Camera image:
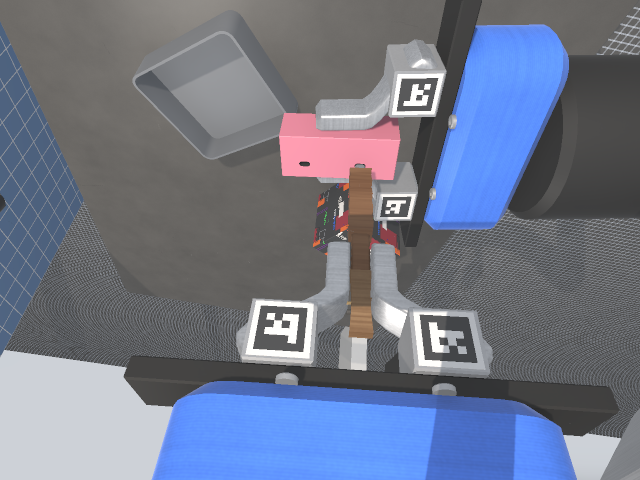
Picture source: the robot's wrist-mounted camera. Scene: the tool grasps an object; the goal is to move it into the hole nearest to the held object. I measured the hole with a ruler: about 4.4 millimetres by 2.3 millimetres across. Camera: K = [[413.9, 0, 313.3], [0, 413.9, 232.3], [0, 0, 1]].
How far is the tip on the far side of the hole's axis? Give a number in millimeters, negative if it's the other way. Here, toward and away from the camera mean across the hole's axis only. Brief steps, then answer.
Tip at (360, 166), hole at (360, 166)
Gap along the axis ≈ 0.1 mm
Pushed straight in, it lands at (360, 166)
Its miss has a component of 0.0 px to the far side
Scale that way ≈ 2.04 px/mm
Offset = 0.0 / 2.04 = 0.0 mm
Answer: 0.0
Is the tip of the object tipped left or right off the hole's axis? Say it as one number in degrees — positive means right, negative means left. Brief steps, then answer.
Tip at (360, 166)
50 mm back along its center line: (360, 268)
If it were straight, that would be at (360, 268)
The difference has a component of 0.0 px right
At about 3.27 px/mm, that's 0.0 / 3.27 = 0.0 mm
Its rear end leans asin(0.0 / 50) = 0° that way
Answer: 0
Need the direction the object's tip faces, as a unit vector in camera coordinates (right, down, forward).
[0.07, -0.74, 0.67]
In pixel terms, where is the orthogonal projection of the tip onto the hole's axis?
(360, 166)
